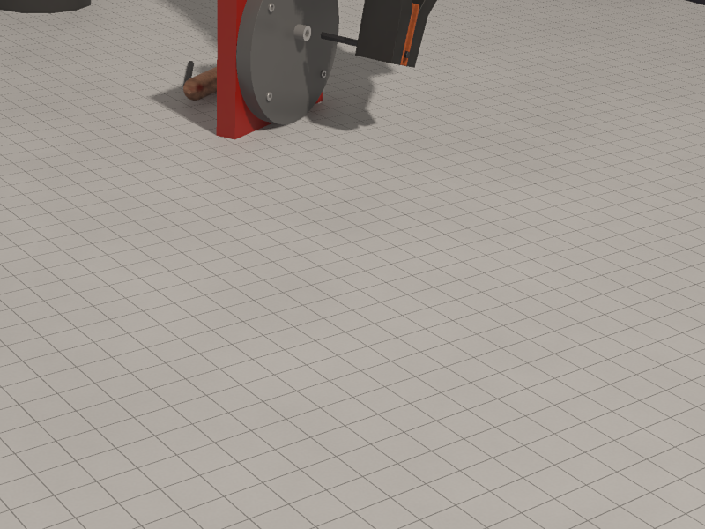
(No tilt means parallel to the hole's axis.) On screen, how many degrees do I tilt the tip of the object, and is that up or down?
2°, down

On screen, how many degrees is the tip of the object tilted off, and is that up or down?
2°, up

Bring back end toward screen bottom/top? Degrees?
Toward screen top, 2°
